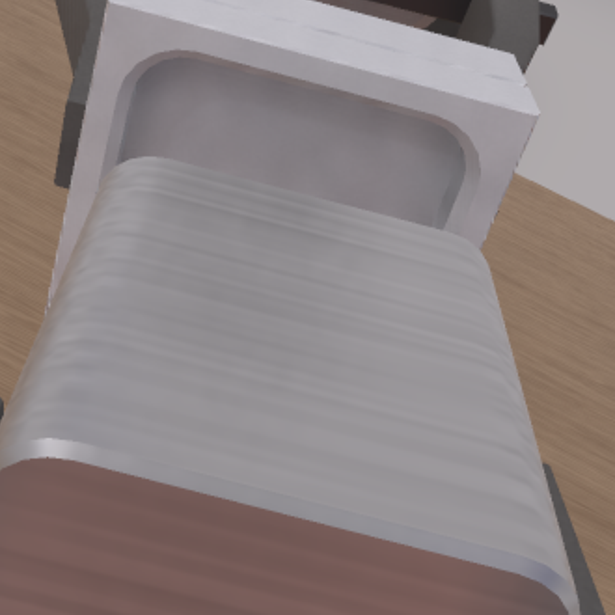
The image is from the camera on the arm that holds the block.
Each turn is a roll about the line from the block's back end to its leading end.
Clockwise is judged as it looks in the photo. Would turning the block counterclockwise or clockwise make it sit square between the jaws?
Counterclockwise

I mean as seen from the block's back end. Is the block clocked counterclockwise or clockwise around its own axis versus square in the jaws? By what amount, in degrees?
Clockwise, 9.9°

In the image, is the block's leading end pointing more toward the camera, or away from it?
Away

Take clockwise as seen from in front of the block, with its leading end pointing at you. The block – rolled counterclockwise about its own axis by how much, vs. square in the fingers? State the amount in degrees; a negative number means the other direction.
+9.9
